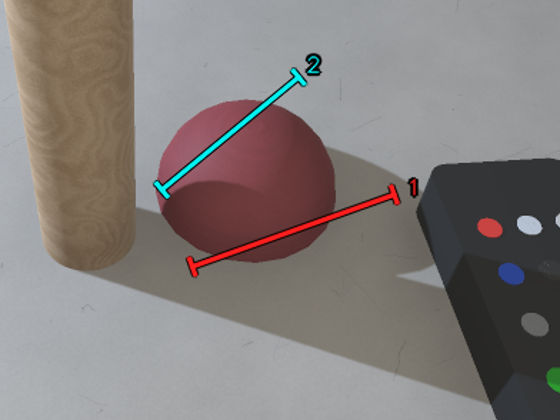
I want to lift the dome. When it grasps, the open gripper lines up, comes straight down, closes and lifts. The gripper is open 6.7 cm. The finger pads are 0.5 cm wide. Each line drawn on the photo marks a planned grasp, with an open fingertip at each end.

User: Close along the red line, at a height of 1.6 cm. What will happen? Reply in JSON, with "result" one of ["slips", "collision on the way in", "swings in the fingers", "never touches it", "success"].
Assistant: {"result": "never touches it"}
